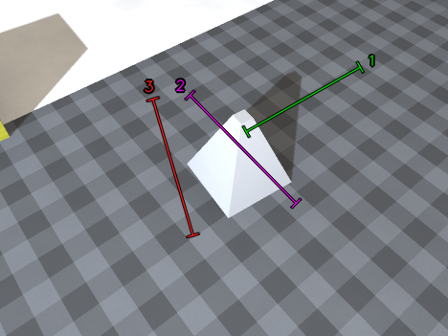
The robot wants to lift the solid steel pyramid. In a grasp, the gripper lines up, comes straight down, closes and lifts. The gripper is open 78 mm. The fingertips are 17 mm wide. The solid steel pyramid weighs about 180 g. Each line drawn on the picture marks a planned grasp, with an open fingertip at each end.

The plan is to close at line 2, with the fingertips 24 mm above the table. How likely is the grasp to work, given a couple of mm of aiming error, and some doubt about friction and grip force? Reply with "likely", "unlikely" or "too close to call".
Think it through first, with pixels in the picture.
Open fingertips: (190, 95) and (296, 203)
Way in: clear.
The fingers overlap it by 16 mm from their tips.
Width at the pads: 18 mm
Once gripped, the pads press on it about 20° from head-on.
Weight: about 180 g
Center of mass: (239, 158), 2 mm horizontally from the middle of where it's gripped
The pads can hold that.
Answer: likely
